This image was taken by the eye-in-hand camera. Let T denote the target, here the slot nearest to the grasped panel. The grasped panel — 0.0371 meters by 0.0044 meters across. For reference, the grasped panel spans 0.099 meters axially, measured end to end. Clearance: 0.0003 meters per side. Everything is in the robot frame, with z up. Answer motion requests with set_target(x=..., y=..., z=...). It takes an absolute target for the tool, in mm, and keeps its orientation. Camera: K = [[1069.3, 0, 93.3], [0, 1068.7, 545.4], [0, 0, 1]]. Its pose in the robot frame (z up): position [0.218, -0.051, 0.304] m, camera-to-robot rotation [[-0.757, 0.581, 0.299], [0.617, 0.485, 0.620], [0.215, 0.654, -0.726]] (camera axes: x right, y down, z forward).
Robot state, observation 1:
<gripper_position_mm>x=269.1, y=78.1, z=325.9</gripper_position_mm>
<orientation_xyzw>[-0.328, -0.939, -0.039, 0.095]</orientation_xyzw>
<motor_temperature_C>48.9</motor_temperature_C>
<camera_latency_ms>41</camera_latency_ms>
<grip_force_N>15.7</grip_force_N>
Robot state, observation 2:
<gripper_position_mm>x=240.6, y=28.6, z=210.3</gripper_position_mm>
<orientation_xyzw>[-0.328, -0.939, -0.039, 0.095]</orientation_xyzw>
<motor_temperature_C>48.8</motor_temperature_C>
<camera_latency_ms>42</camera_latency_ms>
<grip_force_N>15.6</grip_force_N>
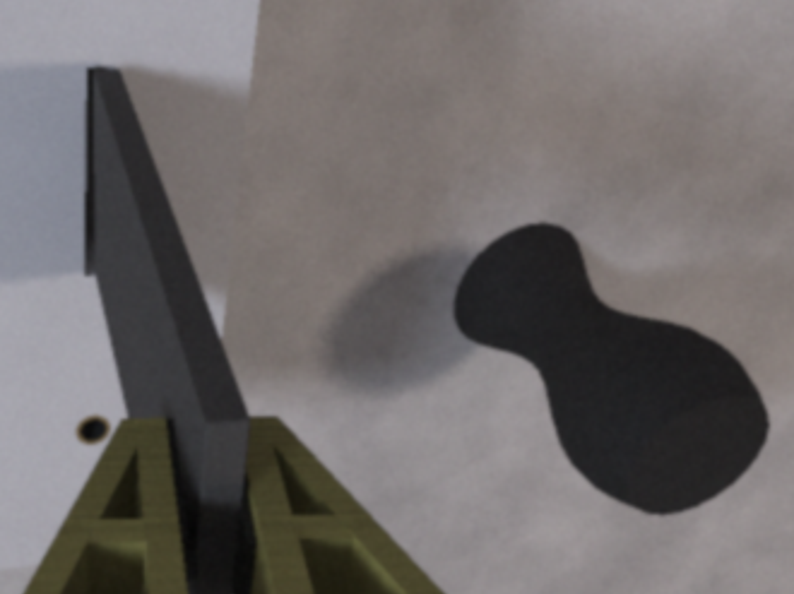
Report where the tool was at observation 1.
x=269.1, y=78.1, z=325.9
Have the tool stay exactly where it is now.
set_target(x=240.6, y=28.6, z=210.3)
